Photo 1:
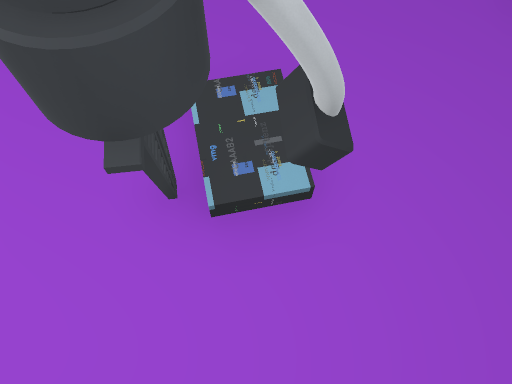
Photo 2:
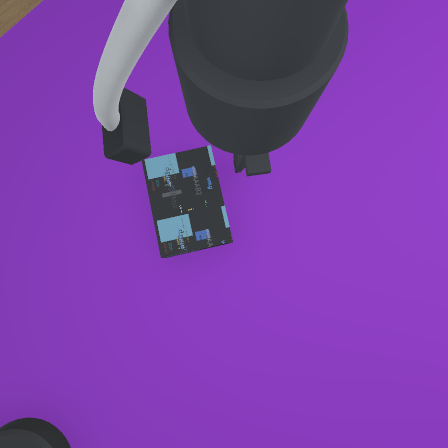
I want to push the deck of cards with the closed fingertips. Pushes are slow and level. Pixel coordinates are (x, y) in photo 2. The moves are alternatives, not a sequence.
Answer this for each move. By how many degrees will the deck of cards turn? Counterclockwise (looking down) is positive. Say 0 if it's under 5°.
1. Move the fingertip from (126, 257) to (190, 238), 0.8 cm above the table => 24
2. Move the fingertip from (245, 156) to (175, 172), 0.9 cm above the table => 33
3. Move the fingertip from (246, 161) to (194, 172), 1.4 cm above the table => 16
